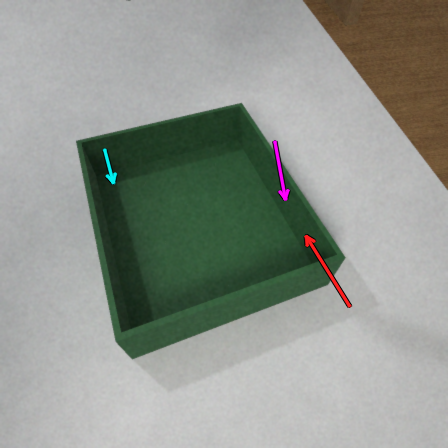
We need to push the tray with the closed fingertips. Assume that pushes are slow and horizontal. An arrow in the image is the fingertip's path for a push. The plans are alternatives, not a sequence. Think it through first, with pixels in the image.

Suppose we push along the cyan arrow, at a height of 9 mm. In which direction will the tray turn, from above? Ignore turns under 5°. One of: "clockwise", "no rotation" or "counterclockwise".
Center of mass: [196, 215]
Path: [104, 149] to [113, 182]
Looking along the push, its line passes 58 mm right of the center of mass.
Pushing on the right turns it counterclockwise.
Answer: counterclockwise

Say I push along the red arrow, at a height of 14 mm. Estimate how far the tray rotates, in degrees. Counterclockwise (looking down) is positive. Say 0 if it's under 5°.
Center of mass: [196, 215]
Path: [349, 305] to [306, 236]
Looking along the push, its line passes 75 mm right of the center of mass.
Pushing on the right turns it counterclockwise.
Answer: 15
